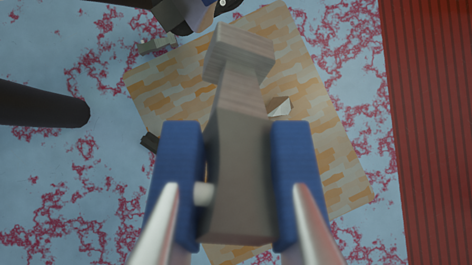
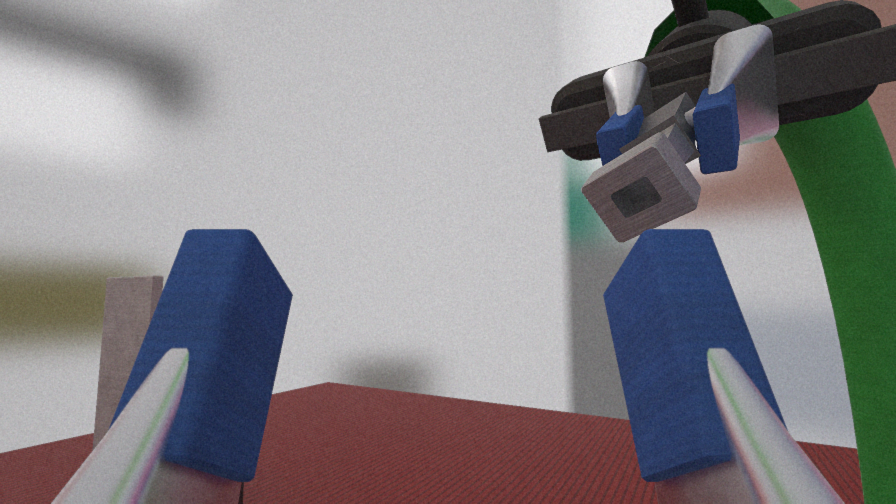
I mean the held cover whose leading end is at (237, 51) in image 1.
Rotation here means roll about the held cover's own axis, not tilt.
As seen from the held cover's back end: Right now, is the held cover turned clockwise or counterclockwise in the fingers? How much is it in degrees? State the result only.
22° clockwise
